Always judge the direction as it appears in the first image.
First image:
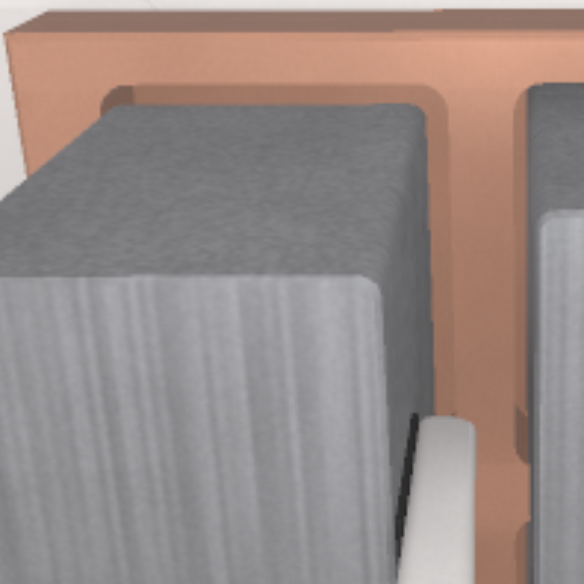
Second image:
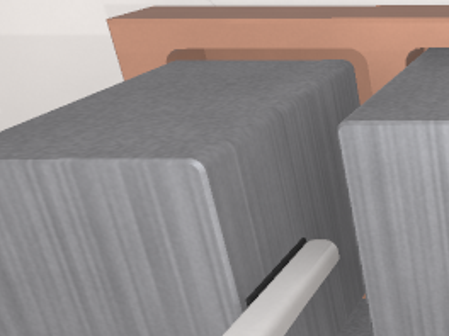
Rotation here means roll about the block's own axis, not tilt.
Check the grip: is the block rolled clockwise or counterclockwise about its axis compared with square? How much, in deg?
0 degrees
